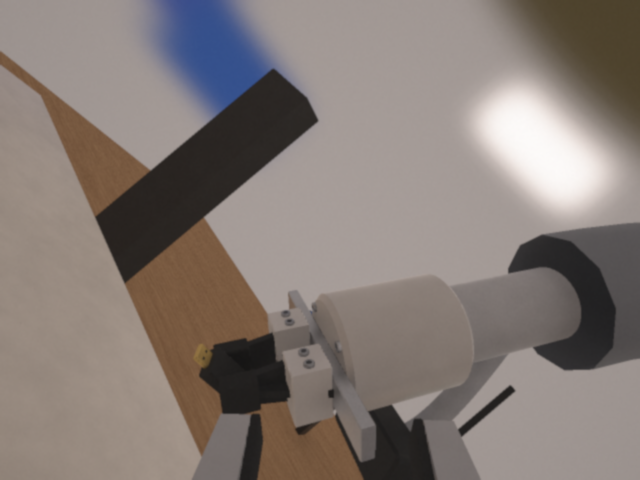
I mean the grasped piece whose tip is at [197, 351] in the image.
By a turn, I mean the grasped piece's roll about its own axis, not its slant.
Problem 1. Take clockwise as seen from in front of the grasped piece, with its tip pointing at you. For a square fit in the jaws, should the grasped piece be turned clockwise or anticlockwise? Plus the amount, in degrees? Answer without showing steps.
25.9° anticlockwise
